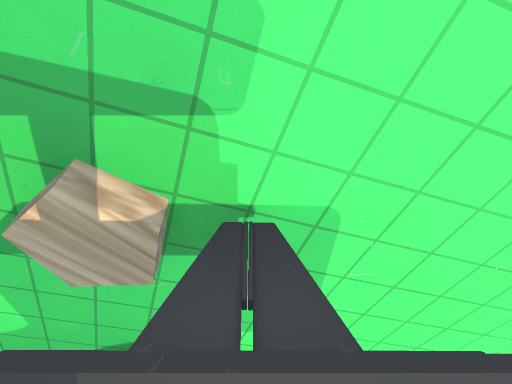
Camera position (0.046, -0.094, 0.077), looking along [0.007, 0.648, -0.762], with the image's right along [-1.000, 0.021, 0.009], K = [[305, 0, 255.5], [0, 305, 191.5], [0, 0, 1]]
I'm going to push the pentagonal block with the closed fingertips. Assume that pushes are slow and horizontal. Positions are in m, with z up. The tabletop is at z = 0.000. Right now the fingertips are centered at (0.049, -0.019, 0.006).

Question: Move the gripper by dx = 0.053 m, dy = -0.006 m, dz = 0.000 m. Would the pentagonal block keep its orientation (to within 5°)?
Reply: No.

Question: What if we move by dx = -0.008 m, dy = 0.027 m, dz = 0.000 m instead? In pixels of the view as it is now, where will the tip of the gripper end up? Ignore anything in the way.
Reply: (270, 273)
